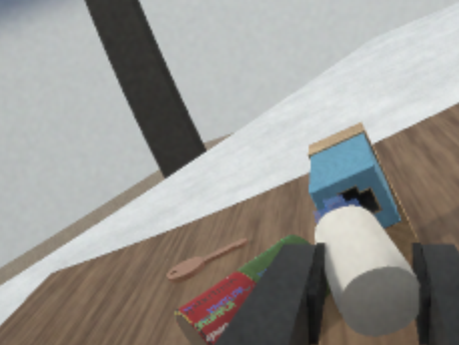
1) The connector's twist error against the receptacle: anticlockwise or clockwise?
The twist error is clockwise.
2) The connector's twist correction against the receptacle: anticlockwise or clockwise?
The twist correction is anticlockwise.
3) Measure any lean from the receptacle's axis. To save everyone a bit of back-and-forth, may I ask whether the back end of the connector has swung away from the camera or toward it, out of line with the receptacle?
Toward
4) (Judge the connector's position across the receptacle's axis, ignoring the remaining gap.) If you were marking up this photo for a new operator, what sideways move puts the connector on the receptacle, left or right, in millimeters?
Right, 4.9 mm
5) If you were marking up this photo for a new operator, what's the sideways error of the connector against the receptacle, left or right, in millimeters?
Left, 4.9 mm
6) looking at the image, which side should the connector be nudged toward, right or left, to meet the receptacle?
right
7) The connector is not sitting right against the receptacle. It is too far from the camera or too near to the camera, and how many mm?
Too near to the camera, by 2.0 mm.
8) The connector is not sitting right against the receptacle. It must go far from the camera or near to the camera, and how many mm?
Far from the camera, by 2.0 mm.
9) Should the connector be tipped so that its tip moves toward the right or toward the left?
Its tip should move toward the right.
